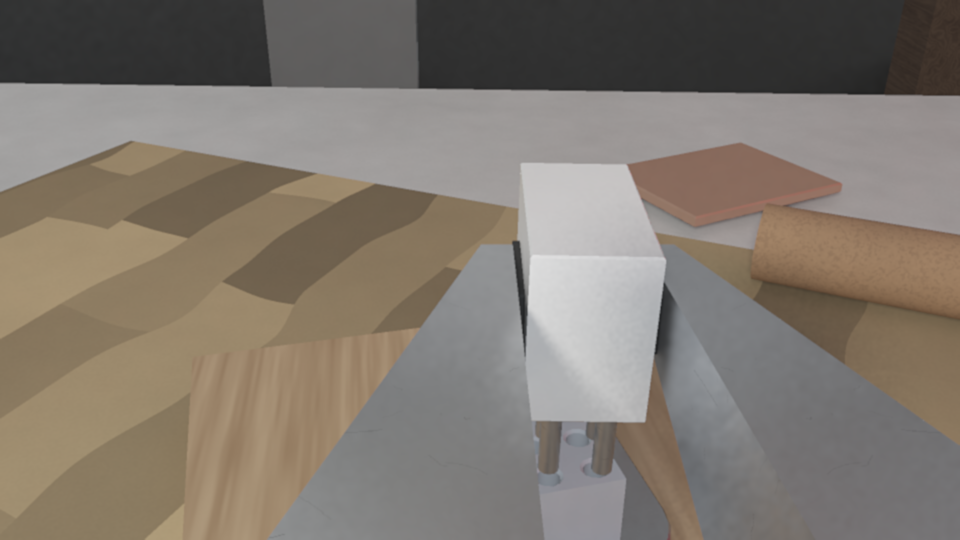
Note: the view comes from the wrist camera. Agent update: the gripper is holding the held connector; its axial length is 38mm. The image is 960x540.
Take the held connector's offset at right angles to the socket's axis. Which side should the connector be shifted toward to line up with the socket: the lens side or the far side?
the far side
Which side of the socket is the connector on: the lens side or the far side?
the lens side
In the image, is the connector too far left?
No
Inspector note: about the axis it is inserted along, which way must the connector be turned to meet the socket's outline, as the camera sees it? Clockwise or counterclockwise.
counterclockwise
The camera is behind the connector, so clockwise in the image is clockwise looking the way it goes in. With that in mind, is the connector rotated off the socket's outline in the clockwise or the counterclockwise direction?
It's rotated off in the clockwise direction.
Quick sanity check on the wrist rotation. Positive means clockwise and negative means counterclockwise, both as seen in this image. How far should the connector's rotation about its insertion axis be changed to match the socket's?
-15°
